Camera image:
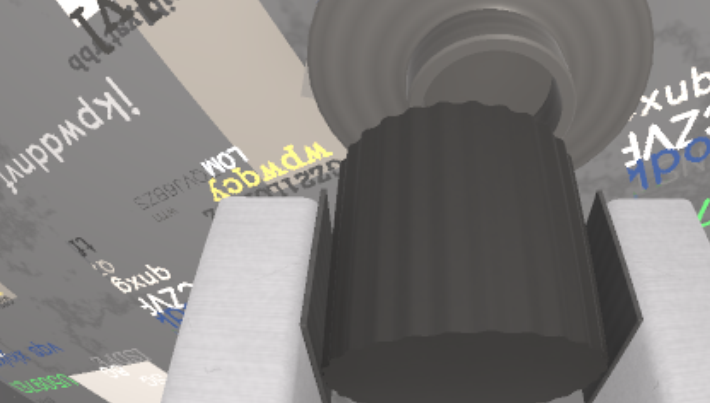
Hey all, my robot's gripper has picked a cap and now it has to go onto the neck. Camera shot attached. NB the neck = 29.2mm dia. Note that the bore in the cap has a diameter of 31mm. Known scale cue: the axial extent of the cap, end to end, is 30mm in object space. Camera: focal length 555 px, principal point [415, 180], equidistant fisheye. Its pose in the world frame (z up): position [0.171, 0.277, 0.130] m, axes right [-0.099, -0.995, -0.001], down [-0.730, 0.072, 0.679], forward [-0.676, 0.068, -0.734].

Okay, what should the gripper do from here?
Tilt the cap's rear end 10° toward the camera, pivoting on its leading end. Move the cap 7.2 mm right and 1.6 mm toward the camera. Then slide it straight on.
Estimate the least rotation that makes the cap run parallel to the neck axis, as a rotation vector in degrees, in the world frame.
[1, 10, 0]
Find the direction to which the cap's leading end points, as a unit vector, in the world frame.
[0.17, -0.02, -0.98]
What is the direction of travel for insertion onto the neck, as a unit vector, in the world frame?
[0.00, 0.00, -1.00]
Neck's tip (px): [492, 112]
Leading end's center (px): [456, 184]
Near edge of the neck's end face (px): [484, 39]
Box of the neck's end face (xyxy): [409, 39, 573, 173]
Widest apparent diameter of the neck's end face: 165 px
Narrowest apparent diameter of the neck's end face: 134 px
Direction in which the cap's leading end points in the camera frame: [0.00, -0.80, 0.60]
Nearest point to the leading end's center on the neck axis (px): [503, 170]
